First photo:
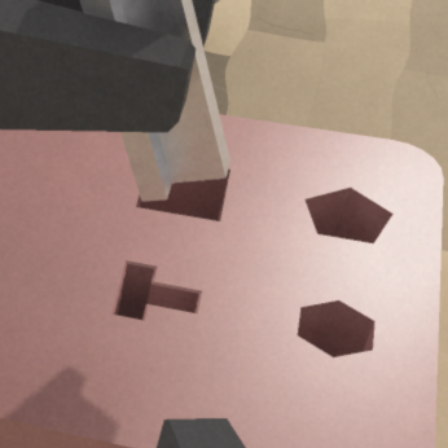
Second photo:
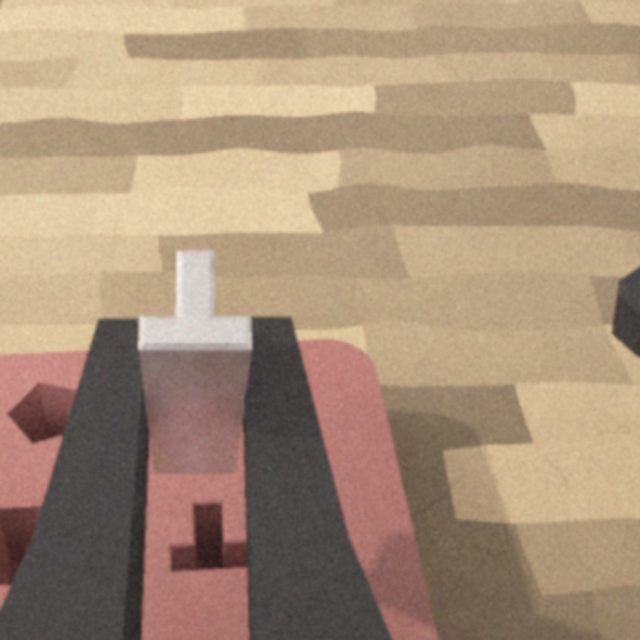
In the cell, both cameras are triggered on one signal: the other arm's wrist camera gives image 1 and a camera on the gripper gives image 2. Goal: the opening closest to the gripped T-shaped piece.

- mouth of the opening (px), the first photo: (159, 294)
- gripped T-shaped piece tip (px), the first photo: (189, 175)
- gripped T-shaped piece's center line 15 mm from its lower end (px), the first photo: (155, 50)
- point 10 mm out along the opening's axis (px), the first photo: (174, 227)
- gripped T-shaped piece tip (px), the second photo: (195, 436)
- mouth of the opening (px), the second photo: (209, 534)
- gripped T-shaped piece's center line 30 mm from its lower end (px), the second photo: (195, 303)
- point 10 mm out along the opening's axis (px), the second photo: (207, 477)
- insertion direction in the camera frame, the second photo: [0.02, 0.75, 0.67]
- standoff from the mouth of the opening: 16.1 mm
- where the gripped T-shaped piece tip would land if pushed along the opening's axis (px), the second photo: (199, 532)
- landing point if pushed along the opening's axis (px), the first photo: (163, 288)
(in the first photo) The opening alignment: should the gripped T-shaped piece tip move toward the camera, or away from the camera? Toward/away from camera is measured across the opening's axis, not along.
toward
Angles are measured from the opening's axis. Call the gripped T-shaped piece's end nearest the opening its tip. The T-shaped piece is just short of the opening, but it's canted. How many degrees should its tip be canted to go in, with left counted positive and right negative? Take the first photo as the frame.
+21.2°
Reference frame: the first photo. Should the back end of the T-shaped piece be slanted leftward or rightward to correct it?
It should be slanted rightward.
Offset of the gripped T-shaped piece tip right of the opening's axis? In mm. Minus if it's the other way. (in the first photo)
0.3
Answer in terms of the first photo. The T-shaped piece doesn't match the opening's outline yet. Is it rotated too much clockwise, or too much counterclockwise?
It's rotated too much clockwise.
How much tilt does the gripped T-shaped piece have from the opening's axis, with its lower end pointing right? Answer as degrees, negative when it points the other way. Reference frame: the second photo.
-1.0
